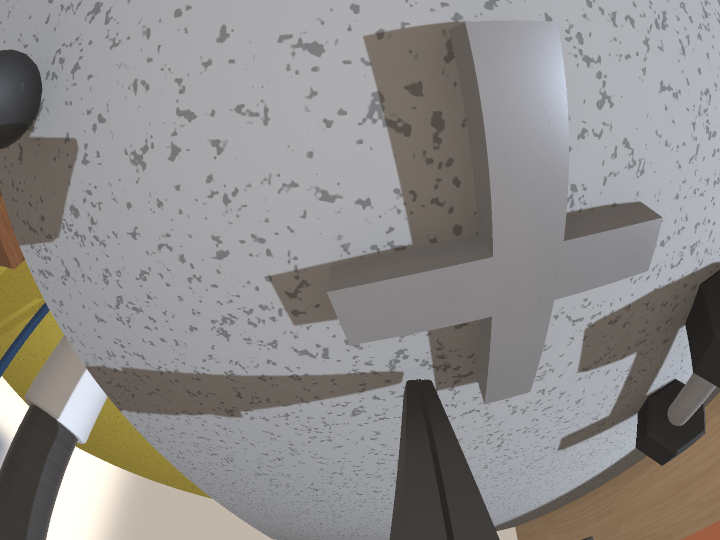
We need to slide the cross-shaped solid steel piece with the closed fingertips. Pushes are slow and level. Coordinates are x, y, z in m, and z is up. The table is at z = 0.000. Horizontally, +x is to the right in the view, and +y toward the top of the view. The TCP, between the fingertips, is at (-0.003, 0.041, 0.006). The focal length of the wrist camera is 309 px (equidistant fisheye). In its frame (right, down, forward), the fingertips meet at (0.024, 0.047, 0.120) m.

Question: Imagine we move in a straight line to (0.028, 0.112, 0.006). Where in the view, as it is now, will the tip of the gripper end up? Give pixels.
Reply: (545, 231)

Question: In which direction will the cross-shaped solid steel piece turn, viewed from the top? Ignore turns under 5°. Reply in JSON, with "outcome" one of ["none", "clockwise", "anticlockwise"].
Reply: {"outcome": "none"}
